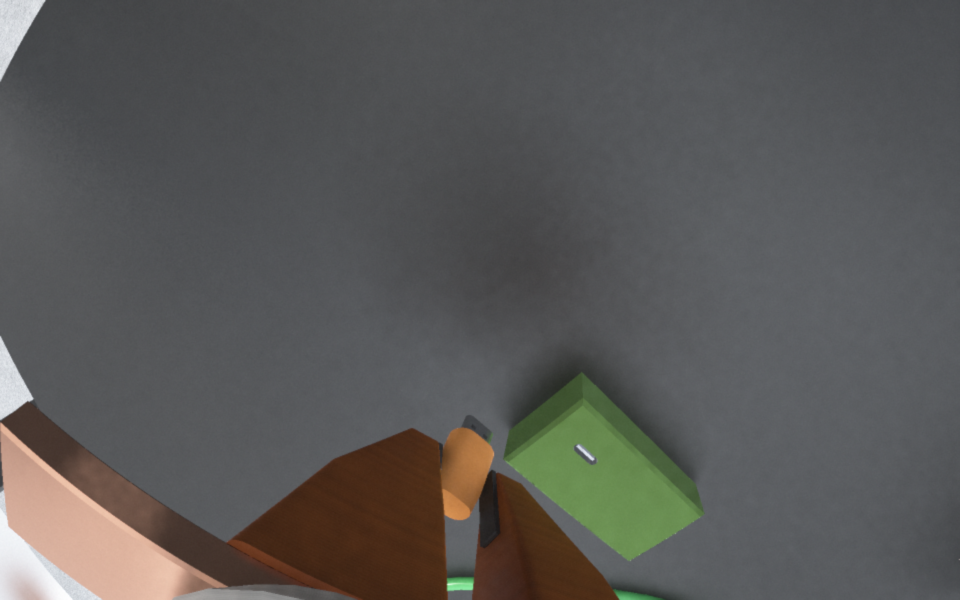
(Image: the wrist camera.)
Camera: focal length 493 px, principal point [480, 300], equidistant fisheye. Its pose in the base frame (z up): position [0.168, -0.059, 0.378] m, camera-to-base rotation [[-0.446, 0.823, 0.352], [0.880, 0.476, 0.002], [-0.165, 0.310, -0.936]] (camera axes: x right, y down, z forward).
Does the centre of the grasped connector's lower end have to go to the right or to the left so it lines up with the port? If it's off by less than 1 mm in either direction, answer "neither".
right
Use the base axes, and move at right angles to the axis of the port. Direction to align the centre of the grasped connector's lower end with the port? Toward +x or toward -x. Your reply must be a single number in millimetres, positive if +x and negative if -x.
0
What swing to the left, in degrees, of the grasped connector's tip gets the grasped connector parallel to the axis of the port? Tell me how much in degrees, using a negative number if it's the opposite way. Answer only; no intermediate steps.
4
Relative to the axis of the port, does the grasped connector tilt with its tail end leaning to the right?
no
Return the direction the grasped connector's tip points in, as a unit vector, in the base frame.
[-0.14, 0.02, -0.99]
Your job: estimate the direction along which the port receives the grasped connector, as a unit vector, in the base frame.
[0.00, 0.00, -1.00]
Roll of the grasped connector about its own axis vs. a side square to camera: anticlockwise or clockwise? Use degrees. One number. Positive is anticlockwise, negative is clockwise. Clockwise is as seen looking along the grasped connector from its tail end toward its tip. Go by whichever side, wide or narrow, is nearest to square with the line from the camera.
-25
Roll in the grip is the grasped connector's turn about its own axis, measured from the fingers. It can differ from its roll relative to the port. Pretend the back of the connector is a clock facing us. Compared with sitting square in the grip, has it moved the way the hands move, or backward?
It has moved the way the hands move, 7°.
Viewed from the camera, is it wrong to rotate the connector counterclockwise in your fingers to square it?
No
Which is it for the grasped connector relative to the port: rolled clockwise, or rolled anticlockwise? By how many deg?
0°
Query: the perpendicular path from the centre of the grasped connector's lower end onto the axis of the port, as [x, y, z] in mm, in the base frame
[0.0, 30.4, 0.0]
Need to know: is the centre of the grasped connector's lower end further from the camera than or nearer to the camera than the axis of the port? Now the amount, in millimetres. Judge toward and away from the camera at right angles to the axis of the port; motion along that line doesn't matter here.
nearer, 12 mm
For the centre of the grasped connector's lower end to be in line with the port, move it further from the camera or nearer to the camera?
further
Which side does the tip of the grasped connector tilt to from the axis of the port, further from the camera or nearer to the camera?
nearer
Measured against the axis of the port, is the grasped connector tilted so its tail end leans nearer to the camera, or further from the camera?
further
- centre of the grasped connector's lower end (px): [479, 425]
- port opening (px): [585, 454]
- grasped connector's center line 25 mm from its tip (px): [449, 500]
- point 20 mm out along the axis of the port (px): [586, 503]
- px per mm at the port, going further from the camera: 3.0
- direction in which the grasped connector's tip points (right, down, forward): [0.25, -0.42, 0.88]
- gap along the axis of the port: 10 mm
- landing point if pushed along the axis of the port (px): [486, 404]
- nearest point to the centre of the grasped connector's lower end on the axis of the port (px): [586, 478]
